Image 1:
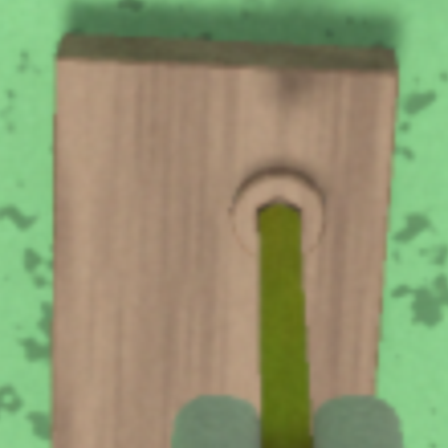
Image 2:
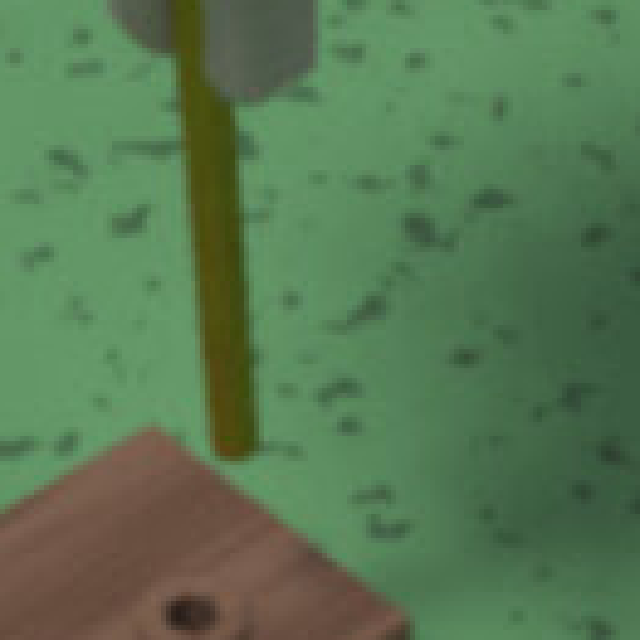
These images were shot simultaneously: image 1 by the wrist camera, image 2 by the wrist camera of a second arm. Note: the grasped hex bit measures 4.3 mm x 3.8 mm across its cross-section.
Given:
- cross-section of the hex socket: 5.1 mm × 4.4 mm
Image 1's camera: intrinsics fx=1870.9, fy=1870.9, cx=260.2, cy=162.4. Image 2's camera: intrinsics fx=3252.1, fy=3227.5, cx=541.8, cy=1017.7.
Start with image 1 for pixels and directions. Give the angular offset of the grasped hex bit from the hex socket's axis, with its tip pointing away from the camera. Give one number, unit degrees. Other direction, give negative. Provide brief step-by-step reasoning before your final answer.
Tip at x=279, y=222
30 mm back along its center line: x=284, y=387
If it were straight, that would be at x=282, y=367
The difference has a component of 19.9 px farther from the camera
At about 11.84 px/mm, that's 19.9 / 11.84 = 1.7 mm
Its back end leans asin(1.7 / 30) = 3° that way, so its tip points closer to the camera
Final answer: -3
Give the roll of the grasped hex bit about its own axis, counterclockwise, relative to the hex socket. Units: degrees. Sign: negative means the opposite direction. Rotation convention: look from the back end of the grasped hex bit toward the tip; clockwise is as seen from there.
+3
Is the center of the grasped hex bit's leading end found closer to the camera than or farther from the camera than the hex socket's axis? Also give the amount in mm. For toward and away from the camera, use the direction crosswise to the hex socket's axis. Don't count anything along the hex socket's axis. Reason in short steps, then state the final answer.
Image 1: tip at x=279, y=222, hex socket at x=278, y=220
Image 2: tip at x=235, y=448, hex socket at x=192, y=612
Let g be the gap along the axis, d the offset away from image 1's camera, and s the offset to the right in image 1
s ≈ 0.0 mm
In image 1 it looks 0.2 mm out along the axis: 0.37 g + 0.93 d = 0.2
In image 2 it looks 13.2 mm out along the axis: 0.71 g - 0.48 d - 0.51 s = 13.2
Solving: g = 14.8 mm, d = -5.7 mm
Final answer: 5.7 mm closer
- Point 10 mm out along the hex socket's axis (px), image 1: x=279, y=259
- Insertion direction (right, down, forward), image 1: [0.00, -0.34, 0.94]
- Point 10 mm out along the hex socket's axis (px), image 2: x=187, y=525
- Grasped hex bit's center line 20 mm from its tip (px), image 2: x=219, y=259
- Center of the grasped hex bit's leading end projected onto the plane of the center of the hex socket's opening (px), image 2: x=239, y=579
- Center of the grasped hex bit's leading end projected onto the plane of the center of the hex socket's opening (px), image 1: x=278, y=167
